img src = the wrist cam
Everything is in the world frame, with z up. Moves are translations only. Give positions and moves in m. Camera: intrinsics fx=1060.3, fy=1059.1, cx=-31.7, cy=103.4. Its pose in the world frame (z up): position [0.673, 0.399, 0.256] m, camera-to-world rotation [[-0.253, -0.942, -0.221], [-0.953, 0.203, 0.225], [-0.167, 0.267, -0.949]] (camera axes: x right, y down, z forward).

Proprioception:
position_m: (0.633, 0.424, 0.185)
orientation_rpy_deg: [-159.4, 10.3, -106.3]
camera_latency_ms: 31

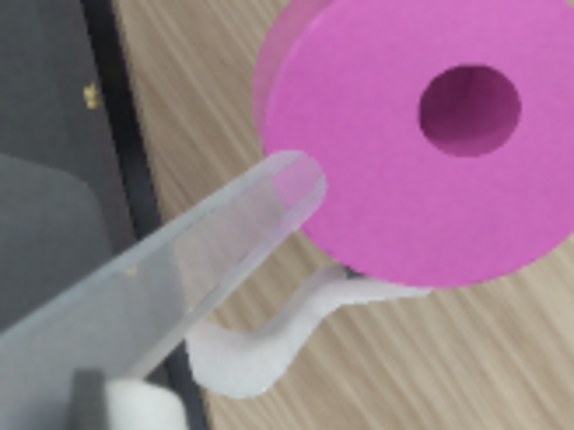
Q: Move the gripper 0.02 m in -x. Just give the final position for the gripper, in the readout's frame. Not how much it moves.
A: (0.613, 0.424, 0.185)
